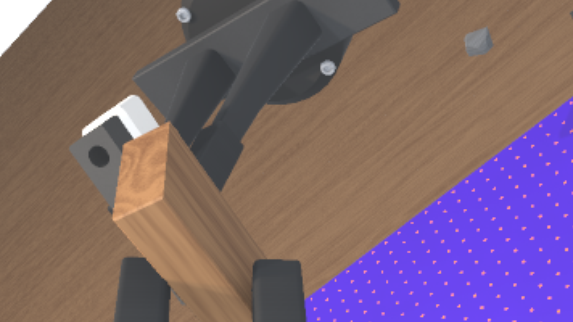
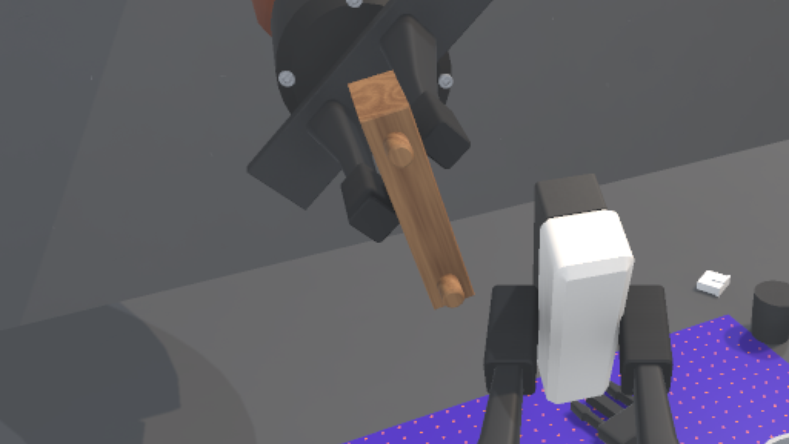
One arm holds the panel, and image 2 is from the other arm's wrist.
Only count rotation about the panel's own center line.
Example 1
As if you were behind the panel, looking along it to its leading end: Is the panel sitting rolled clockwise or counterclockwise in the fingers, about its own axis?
Counterclockwise
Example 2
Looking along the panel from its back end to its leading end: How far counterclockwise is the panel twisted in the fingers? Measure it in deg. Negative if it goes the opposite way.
+31
